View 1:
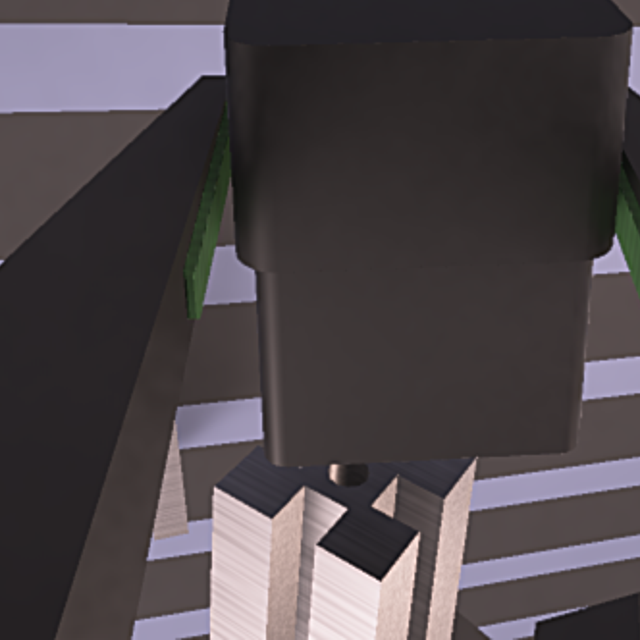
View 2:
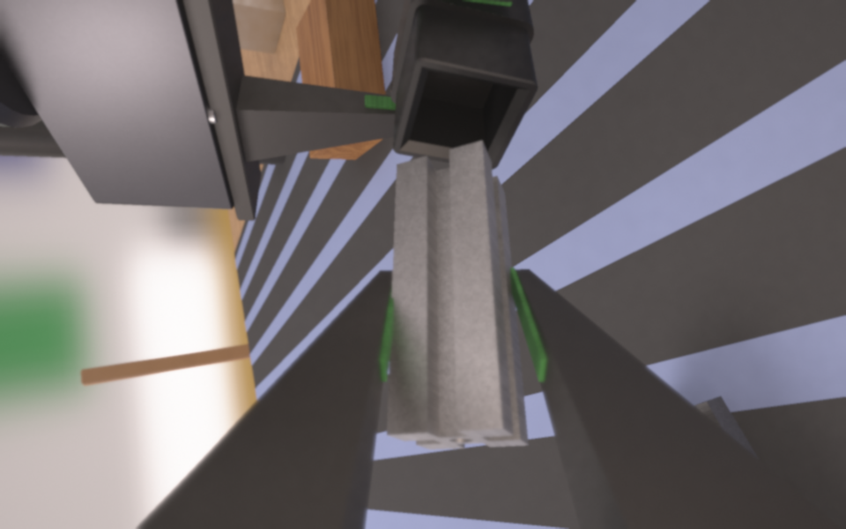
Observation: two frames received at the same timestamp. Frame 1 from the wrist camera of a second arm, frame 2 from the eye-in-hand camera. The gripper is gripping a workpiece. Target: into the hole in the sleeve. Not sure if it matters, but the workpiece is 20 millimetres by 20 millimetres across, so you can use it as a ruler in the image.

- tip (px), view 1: (349, 471)
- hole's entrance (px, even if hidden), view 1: (408, 363)
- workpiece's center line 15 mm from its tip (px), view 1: (339, 578)
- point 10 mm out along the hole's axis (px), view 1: (407, 443)
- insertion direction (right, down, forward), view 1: [-0.01, -0.94, -0.35]
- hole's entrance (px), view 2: (460, 121)
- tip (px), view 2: (453, 179)
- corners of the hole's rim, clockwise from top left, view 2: (428, 76), (518, 94), (486, 160), (408, 145)
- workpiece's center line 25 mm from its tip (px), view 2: (456, 273)
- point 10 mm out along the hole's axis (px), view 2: (461, 151)
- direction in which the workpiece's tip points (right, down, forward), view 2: [0.01, -0.88, 0.47]
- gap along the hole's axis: 13 mm
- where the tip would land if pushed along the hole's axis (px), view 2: (451, 140)
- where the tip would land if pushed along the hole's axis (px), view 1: (347, 368)

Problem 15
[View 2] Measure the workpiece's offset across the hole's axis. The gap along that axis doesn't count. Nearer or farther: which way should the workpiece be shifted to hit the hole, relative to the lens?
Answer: Nearer

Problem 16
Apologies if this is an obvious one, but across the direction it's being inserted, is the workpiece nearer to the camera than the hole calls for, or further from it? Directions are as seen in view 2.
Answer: further

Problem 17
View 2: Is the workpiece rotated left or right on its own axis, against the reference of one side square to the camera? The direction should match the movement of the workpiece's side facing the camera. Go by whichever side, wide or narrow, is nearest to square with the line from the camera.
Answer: left

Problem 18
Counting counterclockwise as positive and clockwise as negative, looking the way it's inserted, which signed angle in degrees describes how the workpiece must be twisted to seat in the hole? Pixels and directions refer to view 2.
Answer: -36°

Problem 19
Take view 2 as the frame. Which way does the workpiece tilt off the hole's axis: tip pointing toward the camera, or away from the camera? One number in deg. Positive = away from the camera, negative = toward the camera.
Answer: -5

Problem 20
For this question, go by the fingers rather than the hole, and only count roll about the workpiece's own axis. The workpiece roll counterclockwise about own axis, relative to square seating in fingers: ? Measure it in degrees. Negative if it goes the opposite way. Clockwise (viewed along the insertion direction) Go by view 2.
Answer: 21

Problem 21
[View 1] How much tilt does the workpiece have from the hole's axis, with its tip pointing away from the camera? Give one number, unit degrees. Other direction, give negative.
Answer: -1

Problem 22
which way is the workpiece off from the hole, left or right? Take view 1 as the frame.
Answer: left

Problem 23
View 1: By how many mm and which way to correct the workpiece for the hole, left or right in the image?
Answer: 6 mm right
